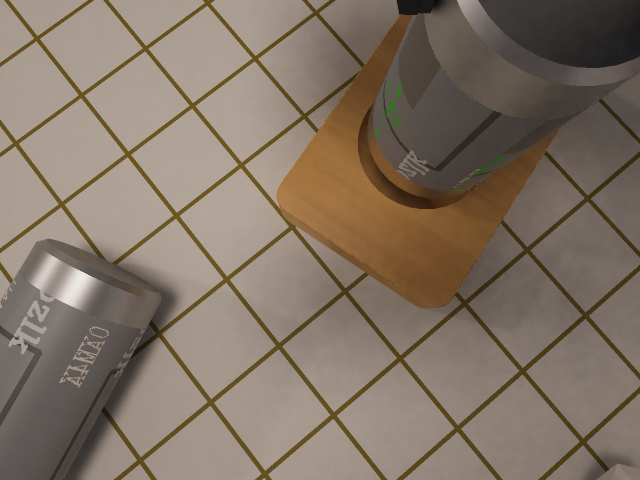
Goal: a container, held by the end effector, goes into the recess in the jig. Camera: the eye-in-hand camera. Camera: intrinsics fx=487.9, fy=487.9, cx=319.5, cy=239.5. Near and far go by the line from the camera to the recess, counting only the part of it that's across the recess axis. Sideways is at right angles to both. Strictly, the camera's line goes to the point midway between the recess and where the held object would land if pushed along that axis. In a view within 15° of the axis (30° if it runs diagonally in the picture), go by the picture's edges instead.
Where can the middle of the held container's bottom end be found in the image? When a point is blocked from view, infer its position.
(430, 137)
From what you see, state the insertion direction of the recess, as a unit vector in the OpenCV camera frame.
[0.00, 0.15, 0.99]
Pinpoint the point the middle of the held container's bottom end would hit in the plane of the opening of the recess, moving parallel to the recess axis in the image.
(423, 147)
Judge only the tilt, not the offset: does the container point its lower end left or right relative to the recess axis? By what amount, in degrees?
left, 4°
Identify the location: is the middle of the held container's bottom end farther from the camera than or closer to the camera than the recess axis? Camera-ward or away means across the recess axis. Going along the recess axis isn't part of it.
closer
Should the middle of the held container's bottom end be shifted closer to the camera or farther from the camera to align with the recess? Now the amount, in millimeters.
farther, 1.0 mm
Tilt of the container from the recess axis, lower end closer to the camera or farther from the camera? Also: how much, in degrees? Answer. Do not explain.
closer, 3°
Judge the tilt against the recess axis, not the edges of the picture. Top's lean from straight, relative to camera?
3° away from the camera.
